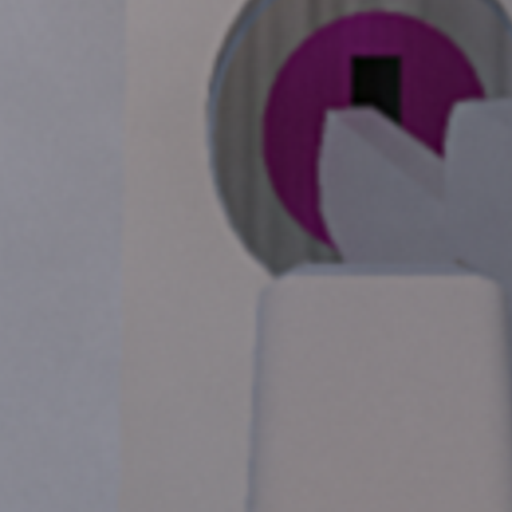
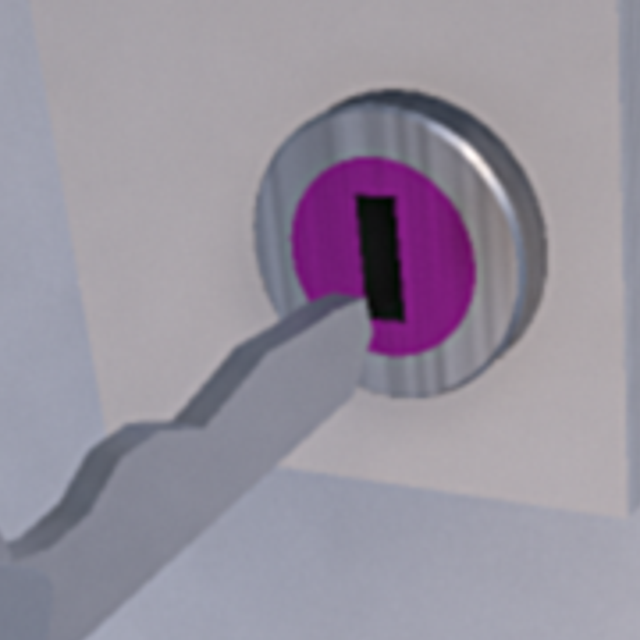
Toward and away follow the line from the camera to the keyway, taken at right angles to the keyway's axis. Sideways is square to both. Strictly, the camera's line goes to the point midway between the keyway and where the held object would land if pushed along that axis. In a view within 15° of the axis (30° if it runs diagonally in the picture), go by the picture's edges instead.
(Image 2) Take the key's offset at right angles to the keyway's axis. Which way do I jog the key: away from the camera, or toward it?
away

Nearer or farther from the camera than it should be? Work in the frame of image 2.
nearer

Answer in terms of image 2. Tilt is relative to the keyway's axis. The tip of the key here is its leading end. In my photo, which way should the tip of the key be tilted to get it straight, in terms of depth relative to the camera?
Away from the camera

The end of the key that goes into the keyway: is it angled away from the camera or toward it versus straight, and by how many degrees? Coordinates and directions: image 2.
Toward the camera, 12°

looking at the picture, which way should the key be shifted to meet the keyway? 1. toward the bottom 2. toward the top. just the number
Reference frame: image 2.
2

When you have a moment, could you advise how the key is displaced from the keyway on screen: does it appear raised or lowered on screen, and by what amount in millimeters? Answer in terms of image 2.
Lowered, 1.8 mm

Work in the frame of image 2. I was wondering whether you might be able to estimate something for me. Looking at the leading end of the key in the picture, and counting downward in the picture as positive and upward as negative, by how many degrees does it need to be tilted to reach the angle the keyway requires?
+3°

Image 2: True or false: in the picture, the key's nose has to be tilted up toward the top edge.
False
